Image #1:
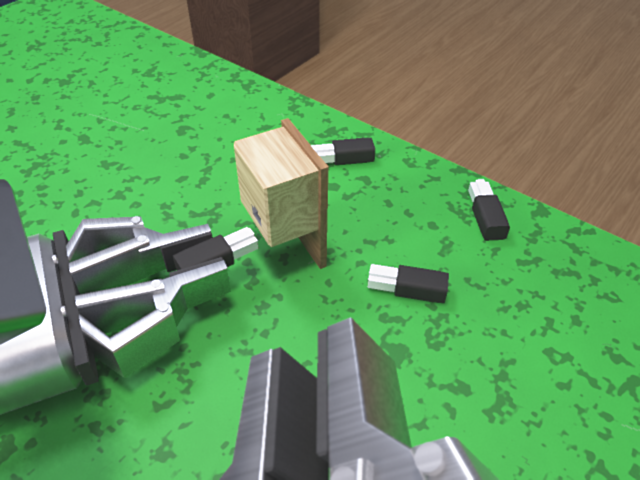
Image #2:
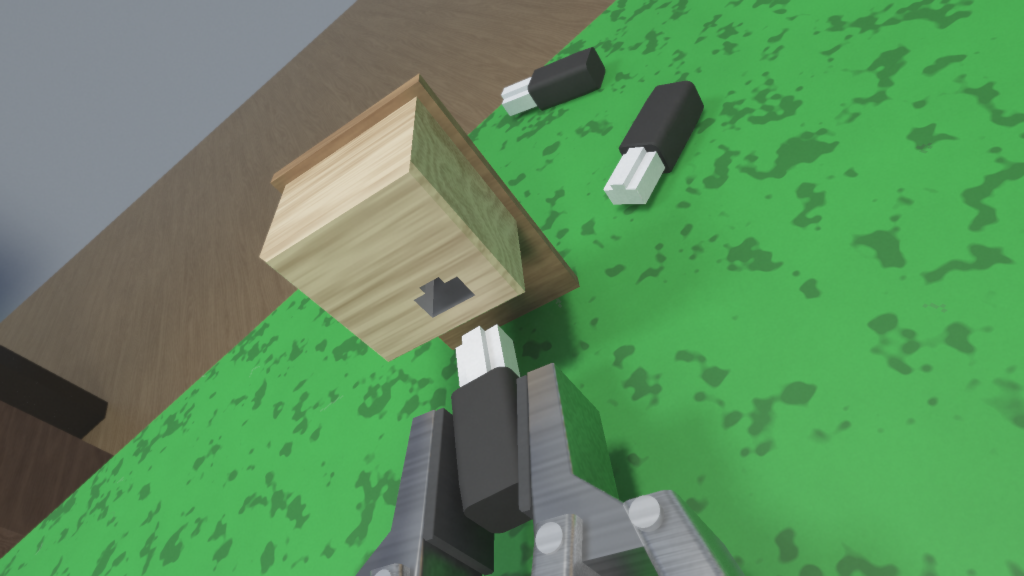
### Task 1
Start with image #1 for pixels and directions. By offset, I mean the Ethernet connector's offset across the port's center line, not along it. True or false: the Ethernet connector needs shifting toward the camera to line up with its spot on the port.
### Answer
True
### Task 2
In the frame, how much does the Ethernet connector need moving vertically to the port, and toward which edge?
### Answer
10.4 mm, toward the top edge
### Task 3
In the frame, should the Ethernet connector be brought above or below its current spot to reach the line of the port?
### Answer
Above
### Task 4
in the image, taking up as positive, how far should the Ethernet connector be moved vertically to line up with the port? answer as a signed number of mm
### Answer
+10.4 mm
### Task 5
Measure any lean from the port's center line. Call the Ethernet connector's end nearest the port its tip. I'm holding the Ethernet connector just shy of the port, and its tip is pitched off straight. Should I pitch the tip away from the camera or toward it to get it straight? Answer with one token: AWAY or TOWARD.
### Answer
TOWARD
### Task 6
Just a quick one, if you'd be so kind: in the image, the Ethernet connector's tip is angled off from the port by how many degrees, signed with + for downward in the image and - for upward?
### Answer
-4°
